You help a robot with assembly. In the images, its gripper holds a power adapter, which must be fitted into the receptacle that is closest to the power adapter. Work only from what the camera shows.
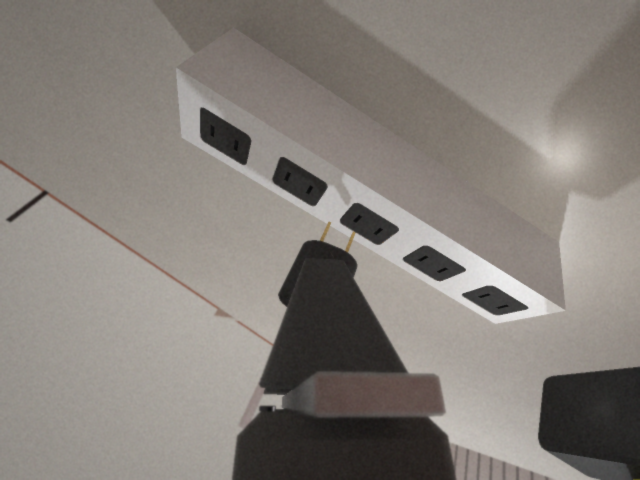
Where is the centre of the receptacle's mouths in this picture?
(367, 225)
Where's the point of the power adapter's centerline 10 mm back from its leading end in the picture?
(334, 245)
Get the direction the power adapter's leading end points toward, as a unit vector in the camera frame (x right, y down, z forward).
[0.36, -0.78, 0.51]
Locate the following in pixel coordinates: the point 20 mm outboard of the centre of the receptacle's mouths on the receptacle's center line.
(356, 255)
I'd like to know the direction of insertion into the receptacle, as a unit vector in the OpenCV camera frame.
[0.38, -0.77, 0.52]
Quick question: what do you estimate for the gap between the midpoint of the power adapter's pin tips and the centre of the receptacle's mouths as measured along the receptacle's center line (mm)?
10
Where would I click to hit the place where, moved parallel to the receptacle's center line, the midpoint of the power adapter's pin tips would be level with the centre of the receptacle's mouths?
(347, 214)
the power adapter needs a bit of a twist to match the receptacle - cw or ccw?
cw
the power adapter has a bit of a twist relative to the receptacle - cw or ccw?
ccw
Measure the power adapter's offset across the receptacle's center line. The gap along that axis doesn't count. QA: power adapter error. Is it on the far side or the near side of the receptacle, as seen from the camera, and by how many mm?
Near side, 2 mm
